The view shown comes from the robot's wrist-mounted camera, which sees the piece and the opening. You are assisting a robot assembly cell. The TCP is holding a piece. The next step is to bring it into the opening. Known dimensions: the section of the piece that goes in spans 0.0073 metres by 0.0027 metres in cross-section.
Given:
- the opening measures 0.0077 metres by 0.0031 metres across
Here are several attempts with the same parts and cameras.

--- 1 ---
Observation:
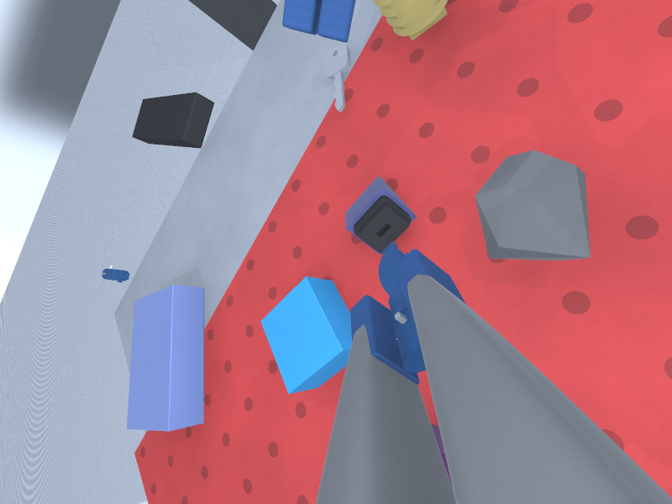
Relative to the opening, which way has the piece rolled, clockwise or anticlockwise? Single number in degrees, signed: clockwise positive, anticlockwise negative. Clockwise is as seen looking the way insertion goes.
0

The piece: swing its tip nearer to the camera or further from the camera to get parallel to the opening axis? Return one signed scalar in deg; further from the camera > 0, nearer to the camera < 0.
0

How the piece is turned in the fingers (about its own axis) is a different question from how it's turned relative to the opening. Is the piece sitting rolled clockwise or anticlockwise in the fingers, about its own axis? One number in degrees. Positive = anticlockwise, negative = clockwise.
0

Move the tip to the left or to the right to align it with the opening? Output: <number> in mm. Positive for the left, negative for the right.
0.0

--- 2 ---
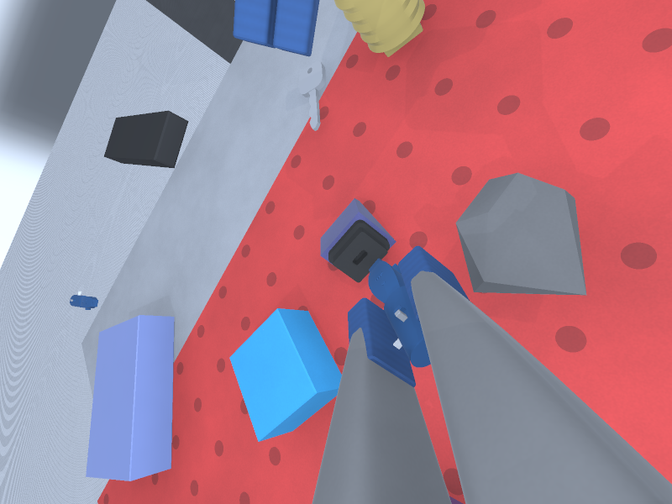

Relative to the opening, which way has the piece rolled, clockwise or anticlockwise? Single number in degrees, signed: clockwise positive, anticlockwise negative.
0

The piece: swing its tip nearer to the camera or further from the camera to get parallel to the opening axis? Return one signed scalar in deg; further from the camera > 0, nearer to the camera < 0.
-5

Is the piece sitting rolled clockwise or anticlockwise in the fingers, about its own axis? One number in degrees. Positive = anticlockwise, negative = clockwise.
0

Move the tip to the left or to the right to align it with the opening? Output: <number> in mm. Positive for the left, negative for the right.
5.8
